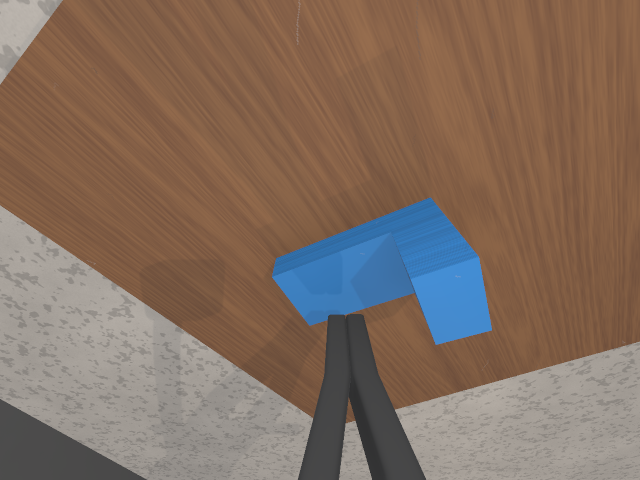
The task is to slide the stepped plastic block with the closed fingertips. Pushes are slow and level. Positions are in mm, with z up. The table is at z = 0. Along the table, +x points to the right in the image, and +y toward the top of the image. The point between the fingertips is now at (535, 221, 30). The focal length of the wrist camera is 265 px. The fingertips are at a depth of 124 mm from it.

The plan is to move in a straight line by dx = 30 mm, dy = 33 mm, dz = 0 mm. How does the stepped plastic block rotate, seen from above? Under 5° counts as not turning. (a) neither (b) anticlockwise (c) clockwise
a

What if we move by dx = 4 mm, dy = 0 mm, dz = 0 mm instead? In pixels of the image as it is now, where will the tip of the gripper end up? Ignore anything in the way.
(353, 330)

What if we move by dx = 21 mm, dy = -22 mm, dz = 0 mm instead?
(382, 357)

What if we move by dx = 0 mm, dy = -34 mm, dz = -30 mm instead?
(338, 325)

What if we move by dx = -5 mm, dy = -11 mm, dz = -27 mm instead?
(331, 302)

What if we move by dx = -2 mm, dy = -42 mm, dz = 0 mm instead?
(337, 378)

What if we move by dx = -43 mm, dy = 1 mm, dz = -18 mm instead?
(260, 299)

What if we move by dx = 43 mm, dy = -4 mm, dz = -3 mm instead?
(432, 330)

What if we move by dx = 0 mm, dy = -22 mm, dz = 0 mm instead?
(342, 358)
